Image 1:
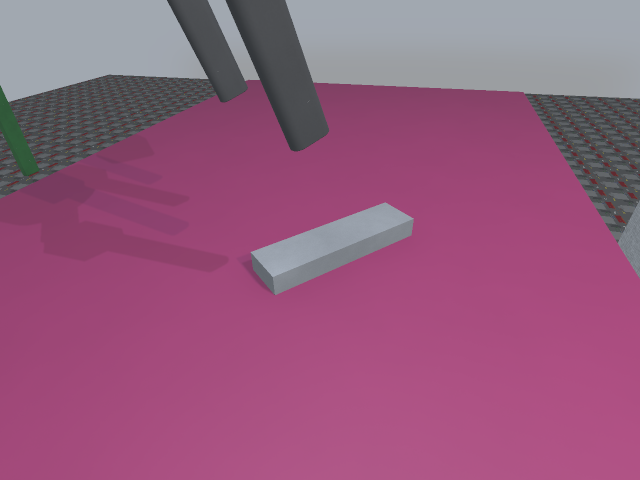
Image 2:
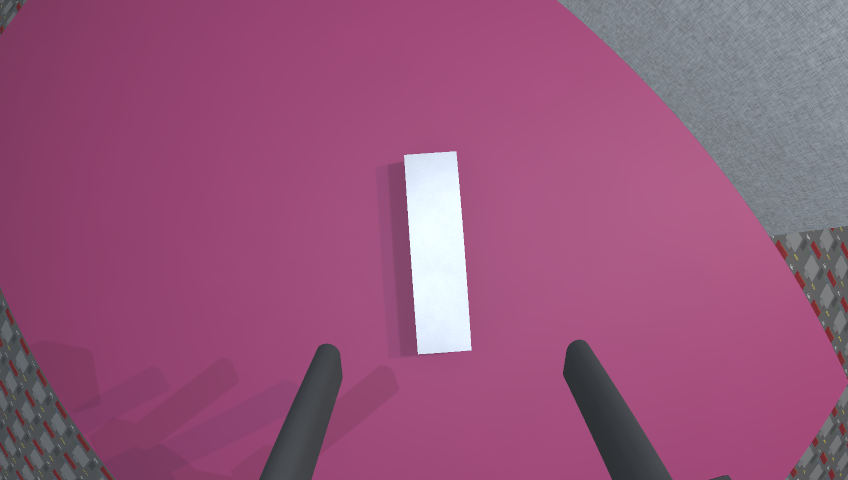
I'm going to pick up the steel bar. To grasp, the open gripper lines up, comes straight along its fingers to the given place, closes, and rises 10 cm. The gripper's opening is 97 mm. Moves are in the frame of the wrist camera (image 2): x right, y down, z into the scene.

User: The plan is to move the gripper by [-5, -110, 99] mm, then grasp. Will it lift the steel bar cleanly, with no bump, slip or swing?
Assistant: No.

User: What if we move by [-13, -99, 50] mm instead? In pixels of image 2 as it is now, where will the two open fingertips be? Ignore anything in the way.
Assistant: [335, 156] and [514, 154]

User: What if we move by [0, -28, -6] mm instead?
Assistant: [336, 302] and [572, 299]

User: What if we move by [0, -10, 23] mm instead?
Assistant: [349, 330] and [550, 328]

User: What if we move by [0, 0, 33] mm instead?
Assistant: [353, 346] and [544, 344]

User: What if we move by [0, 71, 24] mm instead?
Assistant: [356, 475] and [539, 471]

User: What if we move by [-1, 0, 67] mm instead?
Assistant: [361, 332] and [527, 330]

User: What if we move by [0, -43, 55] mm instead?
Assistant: [358, 260] and [535, 258]

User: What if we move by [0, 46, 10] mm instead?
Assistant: [350, 447] and [550, 443]
